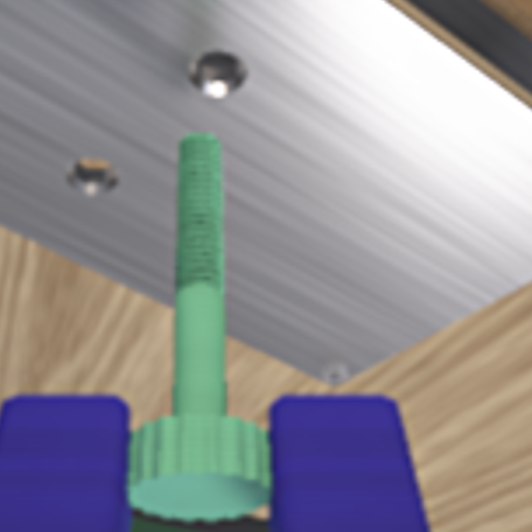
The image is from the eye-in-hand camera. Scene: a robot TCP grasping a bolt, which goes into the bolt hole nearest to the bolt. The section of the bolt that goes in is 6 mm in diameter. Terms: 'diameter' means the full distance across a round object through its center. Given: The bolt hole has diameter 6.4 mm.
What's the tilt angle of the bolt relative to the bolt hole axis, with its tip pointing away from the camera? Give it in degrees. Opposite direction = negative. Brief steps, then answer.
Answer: If it were straight, the bolt would be seen about 50° from end-on
It's seen about 56° from end-on
Its back end leans 56 - 50 = 6° away from the camera, so its tip points towards the camera
=> -6
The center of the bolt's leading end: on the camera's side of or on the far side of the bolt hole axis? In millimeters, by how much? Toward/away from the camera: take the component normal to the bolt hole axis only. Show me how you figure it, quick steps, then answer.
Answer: Tip at [199, 144], bolt hole at [217, 73]
Gap along the axis ≈ 6.9 mm
Pushed straight in, it lands at [199, 105]
Its miss has a component of 32.1 px away from the camera
Scale that way ≈ 5.02 px/mm
Offset = 32.1 / 5.02 = 6.4 mm
=> 6.4 mm to the far side
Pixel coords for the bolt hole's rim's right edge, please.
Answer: [240, 73]
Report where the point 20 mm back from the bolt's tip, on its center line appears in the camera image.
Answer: [199, 294]
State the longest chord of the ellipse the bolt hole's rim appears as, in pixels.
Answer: 45
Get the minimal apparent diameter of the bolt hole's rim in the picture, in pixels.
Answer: 33
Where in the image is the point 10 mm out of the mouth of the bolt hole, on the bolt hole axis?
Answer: [219, 130]
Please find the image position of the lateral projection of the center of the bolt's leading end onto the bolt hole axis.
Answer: [218, 111]
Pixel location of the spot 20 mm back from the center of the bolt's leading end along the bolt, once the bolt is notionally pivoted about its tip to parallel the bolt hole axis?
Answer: [199, 285]
